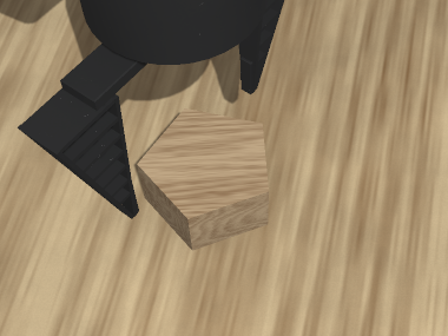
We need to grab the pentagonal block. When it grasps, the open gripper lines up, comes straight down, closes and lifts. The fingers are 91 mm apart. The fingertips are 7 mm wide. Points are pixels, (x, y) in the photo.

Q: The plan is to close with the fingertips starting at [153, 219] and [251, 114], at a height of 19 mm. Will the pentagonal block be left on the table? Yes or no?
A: No
